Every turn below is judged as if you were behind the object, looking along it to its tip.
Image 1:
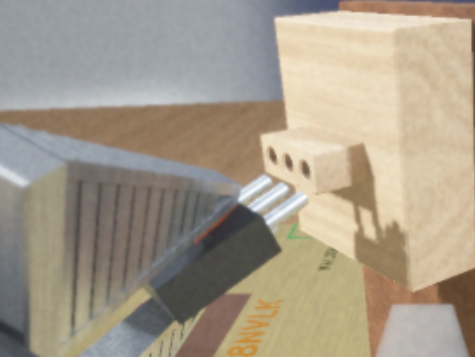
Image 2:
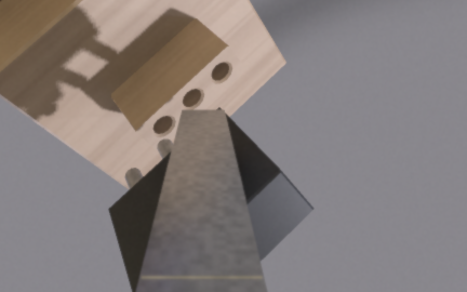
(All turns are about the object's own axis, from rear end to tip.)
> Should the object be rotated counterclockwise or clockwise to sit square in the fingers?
clockwise
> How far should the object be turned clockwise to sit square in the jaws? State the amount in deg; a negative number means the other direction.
29
